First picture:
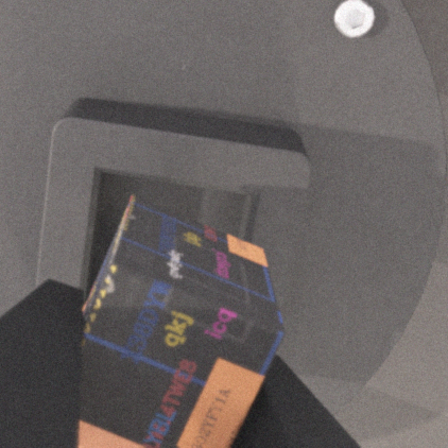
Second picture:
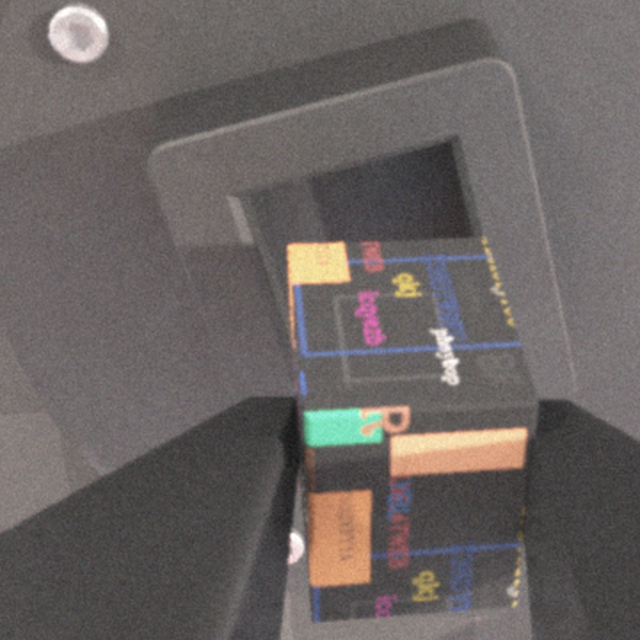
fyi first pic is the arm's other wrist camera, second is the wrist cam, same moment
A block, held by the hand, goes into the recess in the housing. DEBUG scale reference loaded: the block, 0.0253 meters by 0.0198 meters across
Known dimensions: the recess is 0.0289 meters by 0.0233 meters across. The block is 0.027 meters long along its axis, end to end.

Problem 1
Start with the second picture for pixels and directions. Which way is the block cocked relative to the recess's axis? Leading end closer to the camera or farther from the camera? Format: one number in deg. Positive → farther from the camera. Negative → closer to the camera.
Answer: -4.9
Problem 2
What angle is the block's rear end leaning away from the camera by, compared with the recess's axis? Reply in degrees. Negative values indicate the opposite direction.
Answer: 4.9
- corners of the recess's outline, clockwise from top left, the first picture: [100, 173], [253, 197], [222, 365], [78, 341]
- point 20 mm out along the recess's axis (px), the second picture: [398, 384]
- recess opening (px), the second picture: [379, 289]
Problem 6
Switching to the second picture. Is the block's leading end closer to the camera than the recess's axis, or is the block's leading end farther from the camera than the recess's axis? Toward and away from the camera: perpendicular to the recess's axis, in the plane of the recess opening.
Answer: farther
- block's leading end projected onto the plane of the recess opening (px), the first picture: [166, 267]
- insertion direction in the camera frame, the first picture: [0.07, -0.26, 0.96]
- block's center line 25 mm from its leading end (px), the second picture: [415, 501]
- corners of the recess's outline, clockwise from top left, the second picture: [238, 201], [452, 144], [505, 367], [314, 418]
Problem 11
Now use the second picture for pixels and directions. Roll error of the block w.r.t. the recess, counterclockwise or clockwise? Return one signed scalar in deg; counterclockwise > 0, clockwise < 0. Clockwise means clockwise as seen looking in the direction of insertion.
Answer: -14.5
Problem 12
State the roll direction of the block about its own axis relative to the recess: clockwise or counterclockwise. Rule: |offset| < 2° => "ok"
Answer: clockwise
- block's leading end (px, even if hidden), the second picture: [385, 343]
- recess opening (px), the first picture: [162, 272]
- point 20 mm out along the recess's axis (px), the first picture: [153, 339]
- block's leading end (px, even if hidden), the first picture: [162, 299]
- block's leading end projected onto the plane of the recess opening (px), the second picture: [377, 296]
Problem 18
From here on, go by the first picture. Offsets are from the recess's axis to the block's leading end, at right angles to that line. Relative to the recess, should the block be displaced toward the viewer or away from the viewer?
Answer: Away from the viewer
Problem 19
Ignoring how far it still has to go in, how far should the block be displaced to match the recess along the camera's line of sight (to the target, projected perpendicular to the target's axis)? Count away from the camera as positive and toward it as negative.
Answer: +0.8 mm
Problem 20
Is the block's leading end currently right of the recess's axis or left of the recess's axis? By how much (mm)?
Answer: right, 0.5 mm
